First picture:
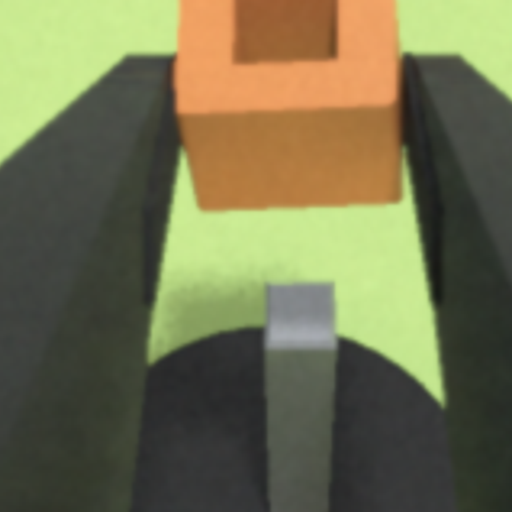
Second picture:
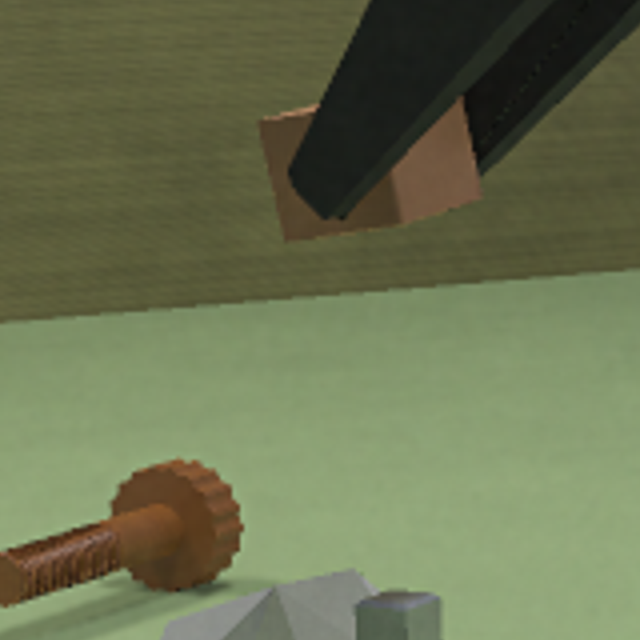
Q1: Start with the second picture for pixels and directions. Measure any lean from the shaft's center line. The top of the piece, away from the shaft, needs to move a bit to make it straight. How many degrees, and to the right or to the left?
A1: 10° to the right
